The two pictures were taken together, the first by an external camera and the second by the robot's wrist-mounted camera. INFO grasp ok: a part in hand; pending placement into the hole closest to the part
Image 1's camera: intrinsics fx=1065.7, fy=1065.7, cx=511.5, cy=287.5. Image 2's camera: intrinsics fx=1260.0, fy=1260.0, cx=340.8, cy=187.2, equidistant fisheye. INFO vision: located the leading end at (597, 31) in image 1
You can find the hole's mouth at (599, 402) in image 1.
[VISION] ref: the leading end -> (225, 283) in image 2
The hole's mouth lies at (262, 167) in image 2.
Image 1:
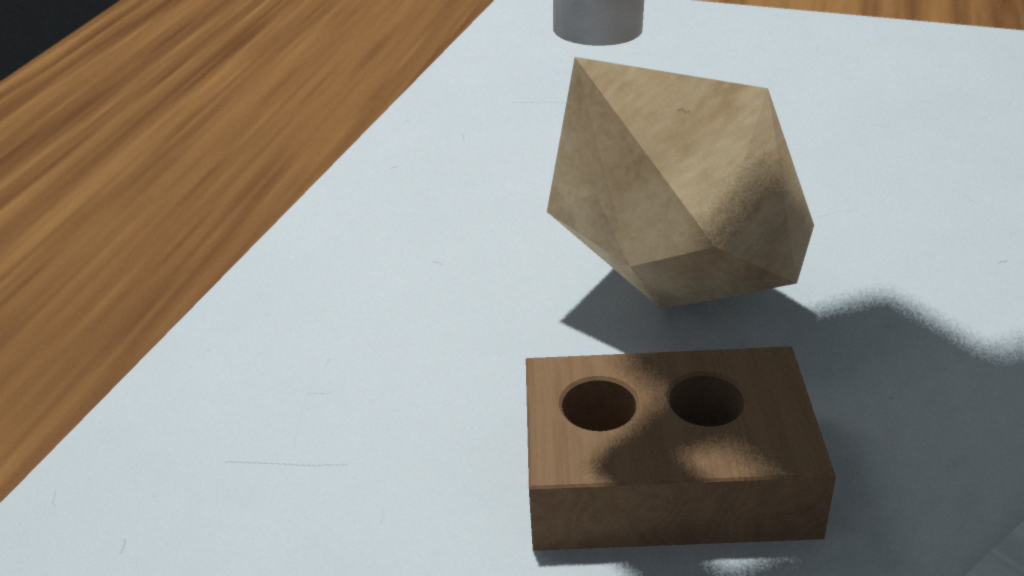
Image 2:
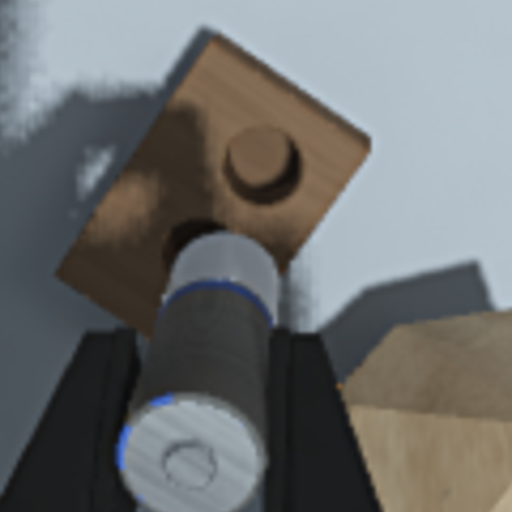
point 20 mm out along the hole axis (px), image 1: (598, 326)
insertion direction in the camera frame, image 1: [0.05, 0.80, 0.60]
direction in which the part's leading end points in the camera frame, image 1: [0.01, 0.83, 0.55]
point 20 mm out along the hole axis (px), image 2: (255, 188)
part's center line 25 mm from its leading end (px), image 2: (210, 358)
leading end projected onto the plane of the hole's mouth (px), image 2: (262, 168)
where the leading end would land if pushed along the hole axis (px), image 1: (599, 402)
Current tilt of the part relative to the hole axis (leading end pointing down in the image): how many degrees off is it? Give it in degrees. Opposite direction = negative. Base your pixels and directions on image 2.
-4
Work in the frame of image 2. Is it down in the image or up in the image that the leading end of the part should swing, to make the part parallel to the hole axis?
down
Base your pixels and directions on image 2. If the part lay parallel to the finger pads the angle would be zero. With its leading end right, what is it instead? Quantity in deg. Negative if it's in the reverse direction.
-1
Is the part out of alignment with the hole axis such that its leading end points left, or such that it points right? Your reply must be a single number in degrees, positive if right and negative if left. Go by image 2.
-1
